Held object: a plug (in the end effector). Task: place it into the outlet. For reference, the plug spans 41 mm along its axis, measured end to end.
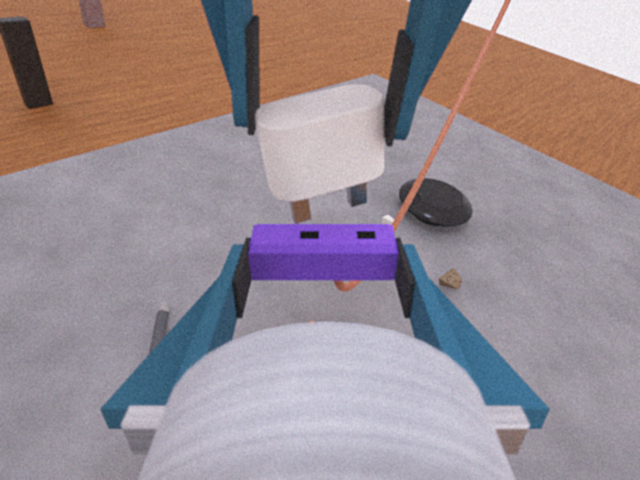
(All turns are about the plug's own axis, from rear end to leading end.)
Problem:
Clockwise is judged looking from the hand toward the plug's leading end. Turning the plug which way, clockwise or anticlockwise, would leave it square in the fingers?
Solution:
Clockwise
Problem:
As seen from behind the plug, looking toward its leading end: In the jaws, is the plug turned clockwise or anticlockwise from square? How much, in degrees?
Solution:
Anticlockwise, 19.5°
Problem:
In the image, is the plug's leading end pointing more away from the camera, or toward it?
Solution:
Away
